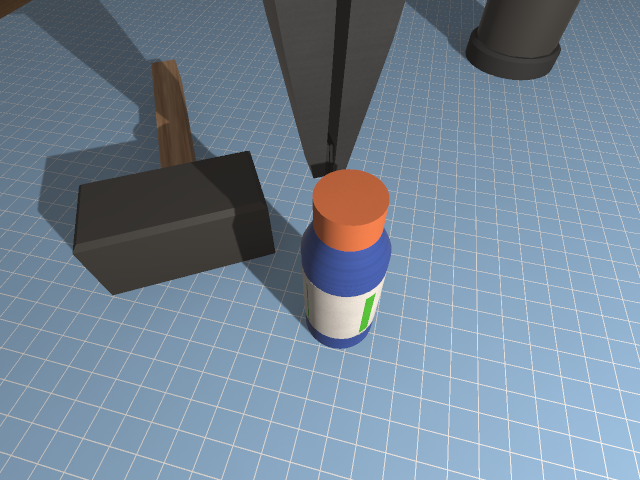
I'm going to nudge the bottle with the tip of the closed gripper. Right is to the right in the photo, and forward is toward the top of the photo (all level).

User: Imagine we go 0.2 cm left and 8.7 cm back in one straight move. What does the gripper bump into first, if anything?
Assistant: The bottle
